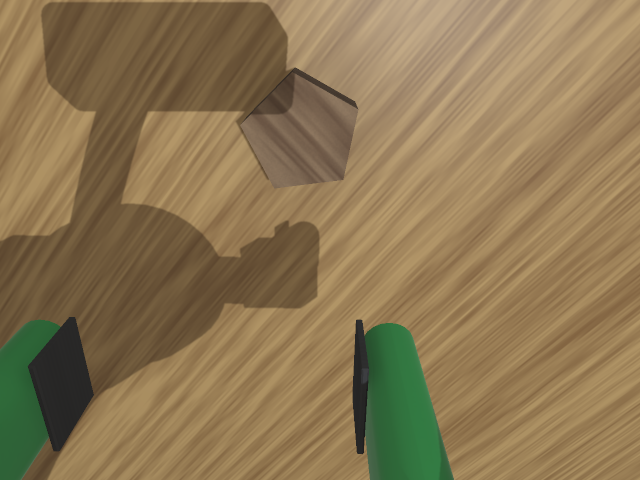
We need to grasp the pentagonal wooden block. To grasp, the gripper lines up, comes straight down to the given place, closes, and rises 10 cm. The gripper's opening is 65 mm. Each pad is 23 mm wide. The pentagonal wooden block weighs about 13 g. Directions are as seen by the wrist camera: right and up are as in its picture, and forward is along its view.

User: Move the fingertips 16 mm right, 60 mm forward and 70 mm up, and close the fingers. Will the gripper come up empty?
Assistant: No.

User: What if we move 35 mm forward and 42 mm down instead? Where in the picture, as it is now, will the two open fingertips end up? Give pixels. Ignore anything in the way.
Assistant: (139, 462) and (346, 463)

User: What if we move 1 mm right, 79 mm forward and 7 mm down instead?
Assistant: (182, 327) and (342, 328)

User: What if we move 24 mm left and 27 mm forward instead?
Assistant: (48, 335) and (266, 337)

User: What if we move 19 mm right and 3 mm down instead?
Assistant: (163, 368) and (431, 370)

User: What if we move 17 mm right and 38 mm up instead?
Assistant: (157, 200) and (425, 203)

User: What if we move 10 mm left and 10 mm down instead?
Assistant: (44, 397) and (312, 399)

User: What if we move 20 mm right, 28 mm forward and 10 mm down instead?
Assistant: (198, 367) and (413, 369)

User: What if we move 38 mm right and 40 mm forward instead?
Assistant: (263, 327) and (462, 328)
